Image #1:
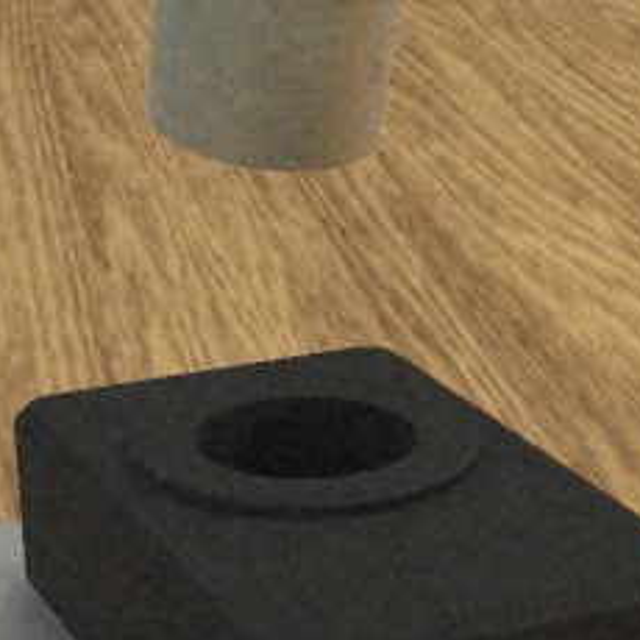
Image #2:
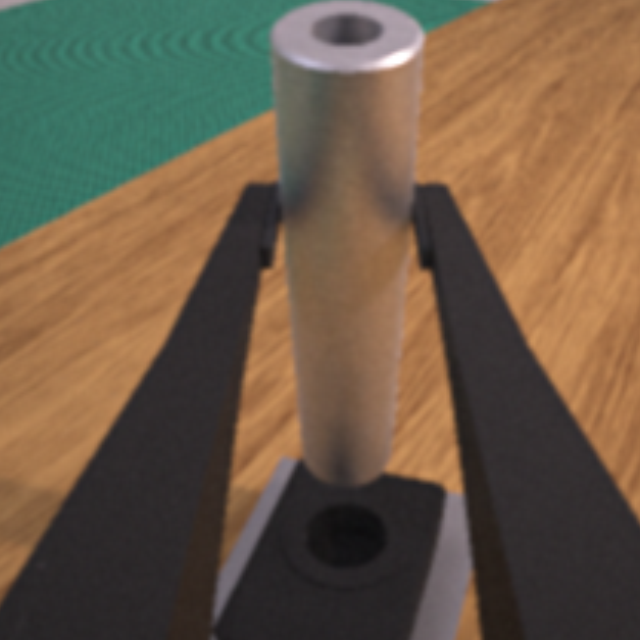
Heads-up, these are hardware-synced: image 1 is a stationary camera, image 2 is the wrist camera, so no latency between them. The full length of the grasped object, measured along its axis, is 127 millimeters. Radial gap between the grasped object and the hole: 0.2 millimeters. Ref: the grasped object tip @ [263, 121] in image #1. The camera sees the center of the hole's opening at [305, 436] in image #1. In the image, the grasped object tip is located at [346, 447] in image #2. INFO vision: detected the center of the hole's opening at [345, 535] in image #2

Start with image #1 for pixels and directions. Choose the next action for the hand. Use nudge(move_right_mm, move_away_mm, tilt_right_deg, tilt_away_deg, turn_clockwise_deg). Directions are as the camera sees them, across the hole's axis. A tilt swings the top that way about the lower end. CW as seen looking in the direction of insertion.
nudge(4.2, -5.5, -7, 9, 0)
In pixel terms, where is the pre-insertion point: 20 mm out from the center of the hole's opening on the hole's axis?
[304, 260]
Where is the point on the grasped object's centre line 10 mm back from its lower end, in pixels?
[274, 29]
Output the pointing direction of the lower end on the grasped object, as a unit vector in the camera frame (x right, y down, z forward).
[-0.12, 0.78, 0.62]
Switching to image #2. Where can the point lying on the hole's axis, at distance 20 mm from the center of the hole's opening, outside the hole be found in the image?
[345, 495]
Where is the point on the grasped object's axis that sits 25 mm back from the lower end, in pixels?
[346, 398]
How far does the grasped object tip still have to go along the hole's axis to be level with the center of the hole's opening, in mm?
33.5 mm
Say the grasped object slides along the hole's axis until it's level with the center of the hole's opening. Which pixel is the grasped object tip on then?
[346, 517]
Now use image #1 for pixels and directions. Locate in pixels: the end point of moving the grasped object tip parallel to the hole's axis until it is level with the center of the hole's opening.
[268, 419]
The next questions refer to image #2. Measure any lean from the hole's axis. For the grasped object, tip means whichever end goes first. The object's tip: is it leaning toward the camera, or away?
away
